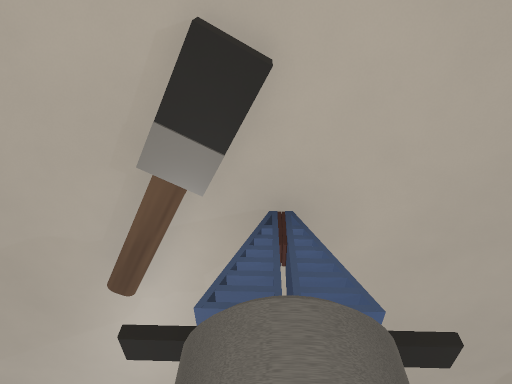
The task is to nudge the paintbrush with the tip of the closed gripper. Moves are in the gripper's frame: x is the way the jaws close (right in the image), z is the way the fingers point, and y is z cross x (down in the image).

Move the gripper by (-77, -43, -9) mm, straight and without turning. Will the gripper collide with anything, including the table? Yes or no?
Yes

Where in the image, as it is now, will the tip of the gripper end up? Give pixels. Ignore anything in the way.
(119, 159)
